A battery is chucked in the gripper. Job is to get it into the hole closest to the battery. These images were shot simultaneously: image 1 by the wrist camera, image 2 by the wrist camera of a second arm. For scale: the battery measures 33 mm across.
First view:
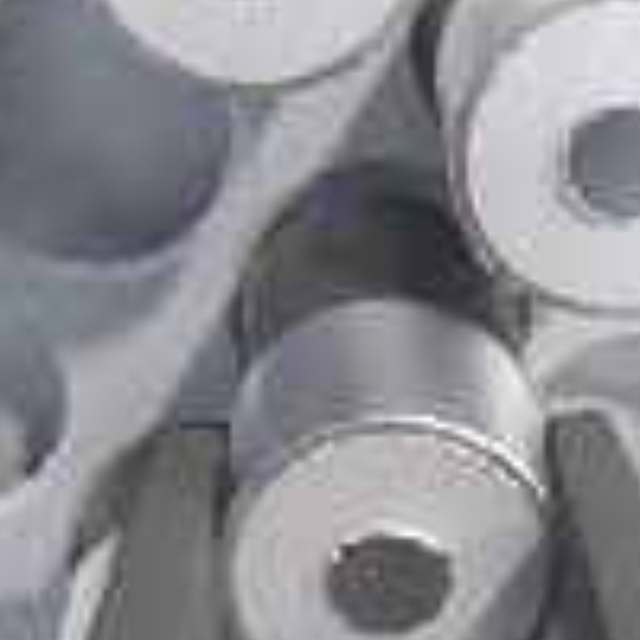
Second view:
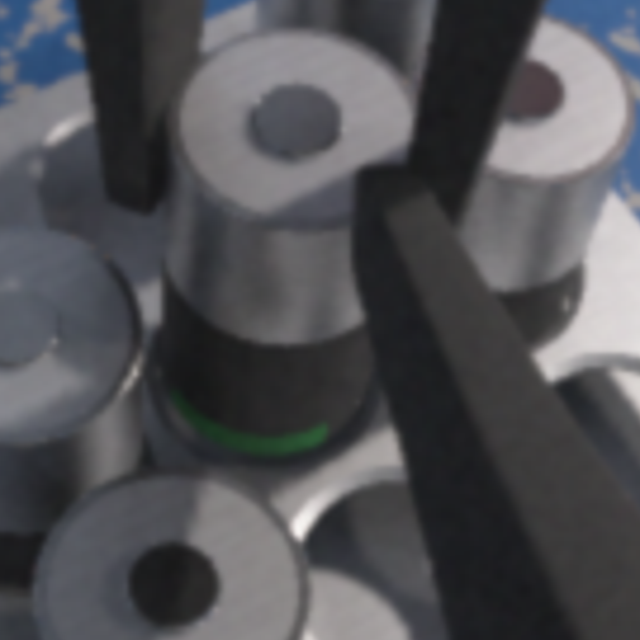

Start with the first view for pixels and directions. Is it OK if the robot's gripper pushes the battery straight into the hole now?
Yes. It's lined up and straight, so guide it straight in.
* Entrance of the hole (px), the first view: (379, 307)
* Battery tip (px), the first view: (379, 317)
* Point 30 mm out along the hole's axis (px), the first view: (383, 415)
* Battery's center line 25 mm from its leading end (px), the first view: (383, 407)
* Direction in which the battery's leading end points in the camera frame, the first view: [-0.03, -0.48, 0.88]
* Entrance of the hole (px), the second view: (264, 370)
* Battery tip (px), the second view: (265, 361)
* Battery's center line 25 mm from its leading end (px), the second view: (276, 275)
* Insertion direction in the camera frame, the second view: [0.01, 0.55, 0.83]
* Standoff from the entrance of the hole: 3 mm
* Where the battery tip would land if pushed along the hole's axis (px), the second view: (263, 370)
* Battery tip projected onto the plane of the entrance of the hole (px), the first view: (378, 308)
